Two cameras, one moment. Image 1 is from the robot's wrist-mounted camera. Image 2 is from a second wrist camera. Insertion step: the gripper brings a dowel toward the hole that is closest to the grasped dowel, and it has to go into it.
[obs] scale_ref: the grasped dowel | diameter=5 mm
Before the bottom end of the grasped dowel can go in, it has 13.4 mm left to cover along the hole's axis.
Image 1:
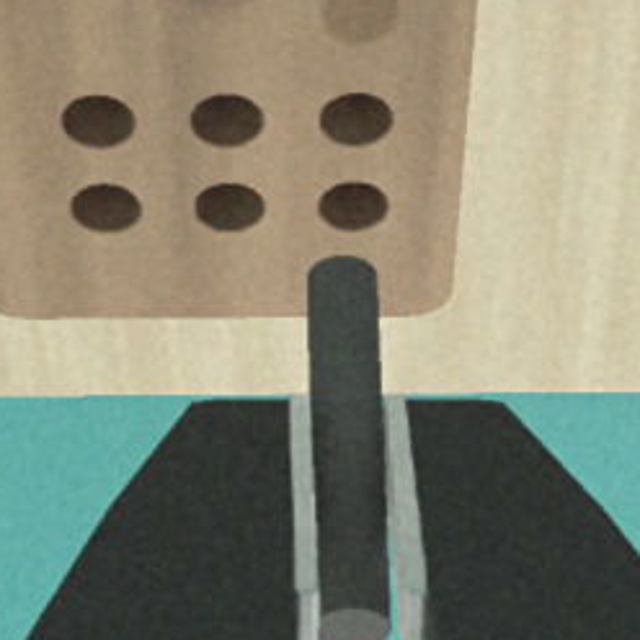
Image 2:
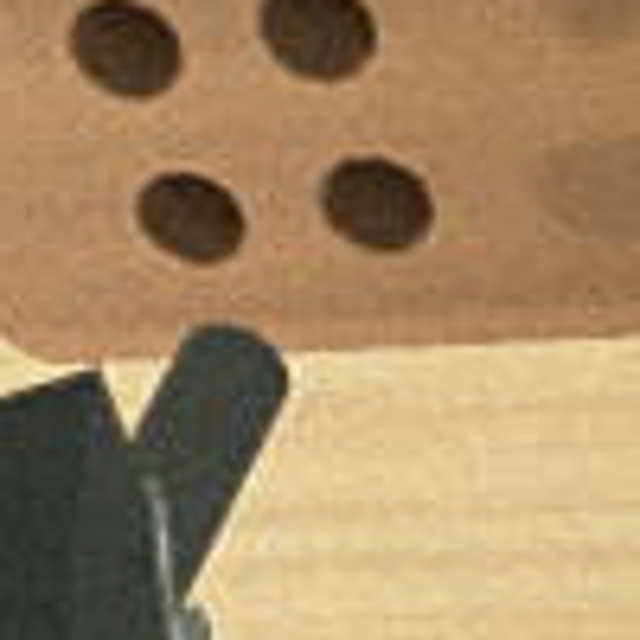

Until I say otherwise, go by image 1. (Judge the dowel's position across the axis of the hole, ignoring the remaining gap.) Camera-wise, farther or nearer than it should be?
Farther

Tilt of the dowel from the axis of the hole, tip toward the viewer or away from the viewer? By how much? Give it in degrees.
0.0°
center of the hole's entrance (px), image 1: (356, 120)
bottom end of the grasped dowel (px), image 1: (342, 278)
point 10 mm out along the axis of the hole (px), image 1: (359, 223)
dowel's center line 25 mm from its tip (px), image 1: (350, 574)
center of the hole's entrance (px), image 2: (376, 206)
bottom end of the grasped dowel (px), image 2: (233, 370)
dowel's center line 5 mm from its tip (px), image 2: (194, 446)
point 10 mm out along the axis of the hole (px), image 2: (309, 342)
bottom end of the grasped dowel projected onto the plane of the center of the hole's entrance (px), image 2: (328, 186)
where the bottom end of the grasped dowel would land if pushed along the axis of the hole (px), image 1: (338, 139)
